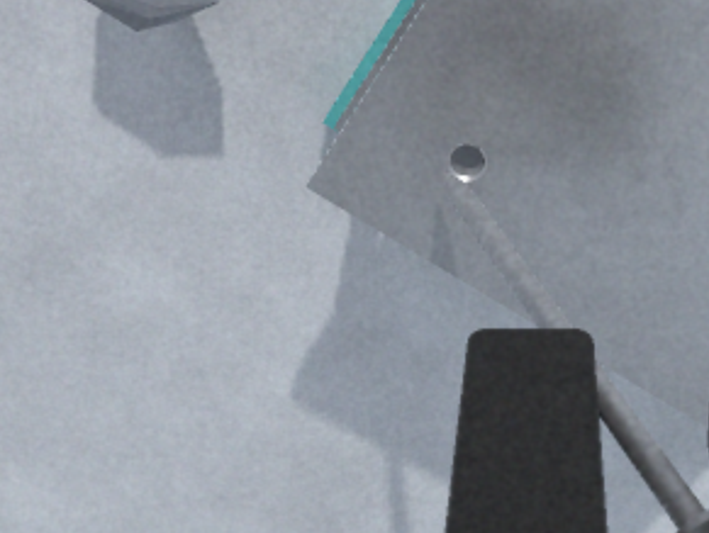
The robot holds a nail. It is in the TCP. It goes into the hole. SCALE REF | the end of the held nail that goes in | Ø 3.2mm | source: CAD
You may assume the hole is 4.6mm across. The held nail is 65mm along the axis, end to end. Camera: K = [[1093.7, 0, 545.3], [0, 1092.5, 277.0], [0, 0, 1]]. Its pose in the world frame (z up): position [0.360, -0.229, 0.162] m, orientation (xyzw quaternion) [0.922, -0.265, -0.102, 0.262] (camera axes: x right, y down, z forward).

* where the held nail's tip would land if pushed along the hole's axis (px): (447, 162)
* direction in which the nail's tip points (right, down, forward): [-0.43, -0.58, 0.69]
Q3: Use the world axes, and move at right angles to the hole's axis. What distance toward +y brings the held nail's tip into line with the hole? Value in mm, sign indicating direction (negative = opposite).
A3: -1.5
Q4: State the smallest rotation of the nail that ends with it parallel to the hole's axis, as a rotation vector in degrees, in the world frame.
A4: [-23, -16, 2]
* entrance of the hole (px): (467, 162)
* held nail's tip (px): (444, 173)
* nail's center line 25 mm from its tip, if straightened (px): (426, 260)
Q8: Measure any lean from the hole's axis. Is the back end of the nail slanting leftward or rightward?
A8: It slants rightward.
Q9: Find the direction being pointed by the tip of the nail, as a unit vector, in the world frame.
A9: [-0.33, 0.36, -0.87]
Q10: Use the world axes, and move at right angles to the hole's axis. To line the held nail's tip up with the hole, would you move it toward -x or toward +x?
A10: +x
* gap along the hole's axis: 3.8 mm
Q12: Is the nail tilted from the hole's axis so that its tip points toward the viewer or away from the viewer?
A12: toward
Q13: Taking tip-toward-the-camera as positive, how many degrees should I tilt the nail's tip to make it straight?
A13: -6 degrees
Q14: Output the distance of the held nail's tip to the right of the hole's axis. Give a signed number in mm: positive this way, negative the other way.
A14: -2.7
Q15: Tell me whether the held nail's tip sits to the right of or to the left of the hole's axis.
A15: left
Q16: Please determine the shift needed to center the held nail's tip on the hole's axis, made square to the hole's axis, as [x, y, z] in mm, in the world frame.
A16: [2.2, -1.5, -0.1]
